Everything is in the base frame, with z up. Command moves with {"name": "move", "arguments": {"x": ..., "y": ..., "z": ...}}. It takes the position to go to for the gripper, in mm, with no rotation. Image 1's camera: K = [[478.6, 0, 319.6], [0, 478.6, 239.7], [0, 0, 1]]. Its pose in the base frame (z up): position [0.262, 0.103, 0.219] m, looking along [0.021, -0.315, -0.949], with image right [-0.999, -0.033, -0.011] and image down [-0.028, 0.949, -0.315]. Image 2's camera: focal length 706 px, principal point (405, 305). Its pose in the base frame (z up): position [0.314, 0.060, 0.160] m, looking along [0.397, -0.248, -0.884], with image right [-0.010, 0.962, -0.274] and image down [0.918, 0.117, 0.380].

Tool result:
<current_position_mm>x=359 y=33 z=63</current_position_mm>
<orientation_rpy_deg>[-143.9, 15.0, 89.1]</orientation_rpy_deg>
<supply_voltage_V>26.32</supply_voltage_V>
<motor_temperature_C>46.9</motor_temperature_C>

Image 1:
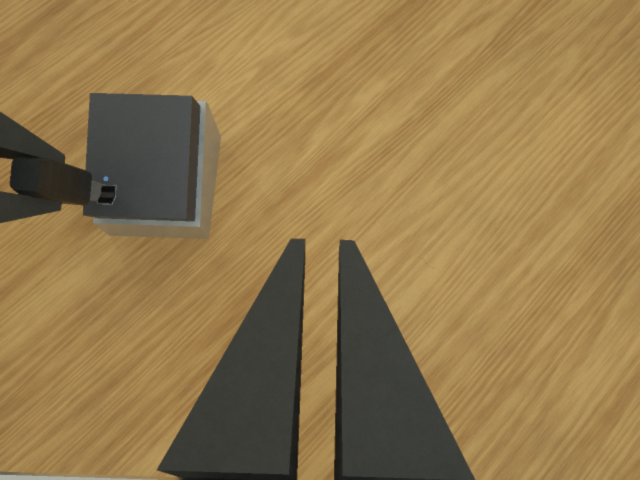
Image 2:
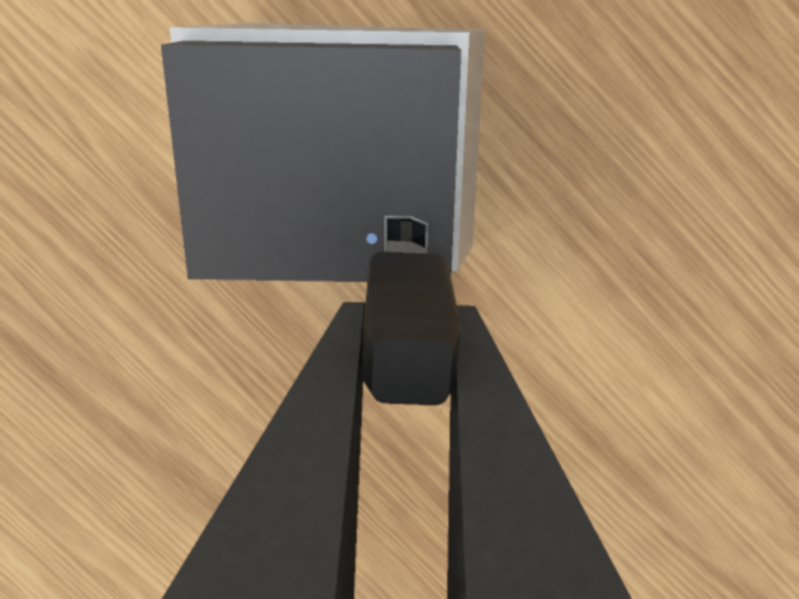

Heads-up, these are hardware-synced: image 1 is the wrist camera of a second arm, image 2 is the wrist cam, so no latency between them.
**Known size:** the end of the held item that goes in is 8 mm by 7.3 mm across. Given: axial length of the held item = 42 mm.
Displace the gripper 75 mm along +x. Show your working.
Now at x=359 y=33 z=63
Move by x=75 y=0 z=0
x: 359 + 75 = 434
y: 33 + 0 = 33
z: 63 + 0 = 63
Answer: {"name": "move", "arguments": {"x": 434, "y": 33, "z": 63}}
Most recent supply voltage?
26.32 V
